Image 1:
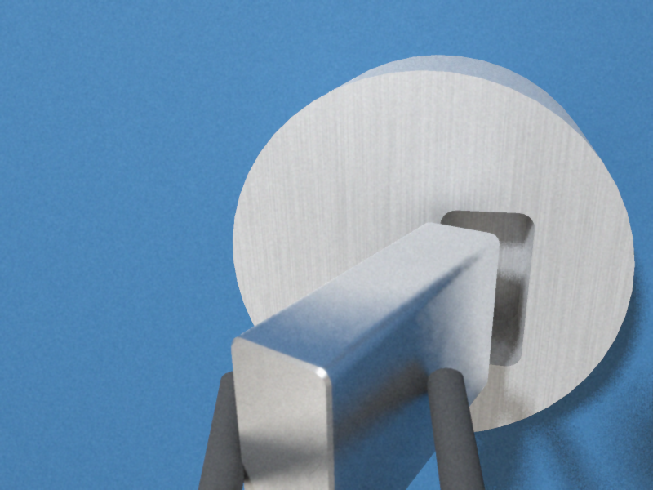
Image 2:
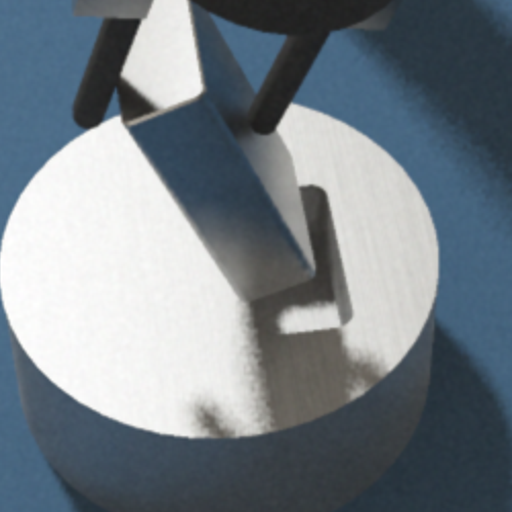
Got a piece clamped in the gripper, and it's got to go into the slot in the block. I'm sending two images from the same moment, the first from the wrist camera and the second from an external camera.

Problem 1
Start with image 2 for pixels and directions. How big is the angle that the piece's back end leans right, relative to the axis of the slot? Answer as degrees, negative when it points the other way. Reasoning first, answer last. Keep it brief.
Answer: Tip at (266, 227)
50 mm back along its center line: (202, 124)
If it were straight, that would be at (265, 114)
The difference has a component of 62.7 px left
At about 3.54 px/mm, that's 62.7 / 3.54 = 17.7 mm
Its back end leans asin(17.7 / 50) = 21° that way, so its tip points right
Answer: -21
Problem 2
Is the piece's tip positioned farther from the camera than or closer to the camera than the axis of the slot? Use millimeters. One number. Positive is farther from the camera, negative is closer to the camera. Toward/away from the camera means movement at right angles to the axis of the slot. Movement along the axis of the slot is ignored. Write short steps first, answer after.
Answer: Image 2: tip at (266, 227), slot at (293, 257)
Image 1: tip at (456, 305), slot at (481, 291)
Let g be the gap along the axis, d the offset away from image 2's camera, and s the offset to the right in image 2
s ≈ -7.9 mm
In image 2 it looks 9.1 mm out along the axis: 0.63 g + 0.78 d + 0.01 s = 9.1
In image 1 it looks 4.7 mm out along the axis: 0.45 g - 0.88 d + 0.16 s = 4.7
Solving: g = 14.1 mm, d = 0.4 mm
Answer: 0.4
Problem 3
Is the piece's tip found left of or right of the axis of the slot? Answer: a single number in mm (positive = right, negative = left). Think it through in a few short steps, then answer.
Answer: Tip at (266, 227), slot at (293, 257)
Gap along the axis ≈ 14.0 mm
Pushed straight in, it lands at (267, 256)
Its miss has a component of 25.9 px left
Scale that way ≈ 3.28 px/mm
Offset = 25.9 / 3.28 = 7.9 mm
Answer: -7.9
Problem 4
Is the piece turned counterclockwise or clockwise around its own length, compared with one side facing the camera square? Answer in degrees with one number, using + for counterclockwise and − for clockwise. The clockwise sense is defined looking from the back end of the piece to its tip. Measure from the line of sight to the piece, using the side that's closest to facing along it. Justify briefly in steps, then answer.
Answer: Across its tip, its midline runs from (231, 240) to (302, 214)
Square to the camera, that would run from (234, 247) to (299, 207)
So it's rolled about 16° clockwise
Answer: -16
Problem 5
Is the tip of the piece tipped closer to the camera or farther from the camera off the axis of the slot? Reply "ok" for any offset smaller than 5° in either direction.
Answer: ok
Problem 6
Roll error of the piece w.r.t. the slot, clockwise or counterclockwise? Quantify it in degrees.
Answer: 0°
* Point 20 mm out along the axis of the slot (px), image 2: (293, 215)
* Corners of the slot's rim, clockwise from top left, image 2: (233, 193), (325, 182), (356, 324), (259, 337)
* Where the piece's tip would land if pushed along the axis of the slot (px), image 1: (458, 285)
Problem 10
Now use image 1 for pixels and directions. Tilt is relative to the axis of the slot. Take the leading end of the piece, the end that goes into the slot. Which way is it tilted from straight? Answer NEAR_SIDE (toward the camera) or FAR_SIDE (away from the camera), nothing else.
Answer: FAR_SIDE
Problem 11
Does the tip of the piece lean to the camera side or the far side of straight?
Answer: It leans to the far side, by 2°.
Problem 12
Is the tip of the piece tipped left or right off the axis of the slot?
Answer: Right
